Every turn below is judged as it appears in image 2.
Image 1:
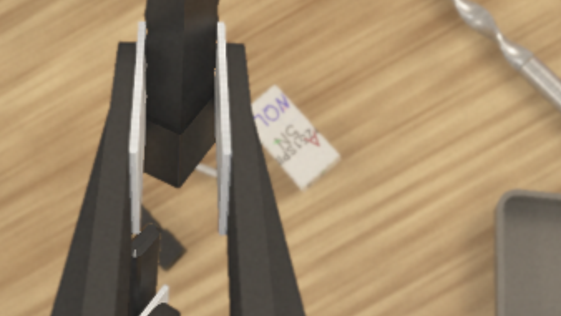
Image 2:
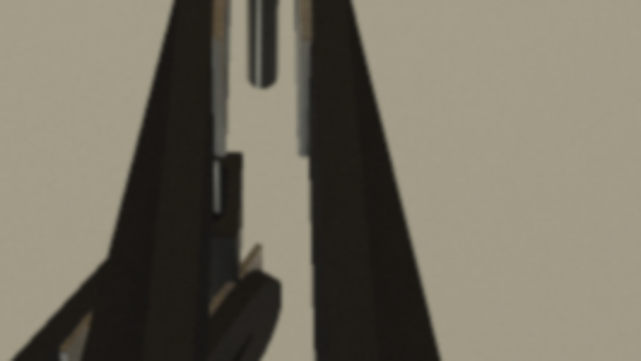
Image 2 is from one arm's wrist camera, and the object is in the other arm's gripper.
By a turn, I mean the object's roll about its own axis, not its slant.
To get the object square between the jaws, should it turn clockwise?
Yes
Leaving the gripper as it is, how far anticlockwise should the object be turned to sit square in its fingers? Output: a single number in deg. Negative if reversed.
-30
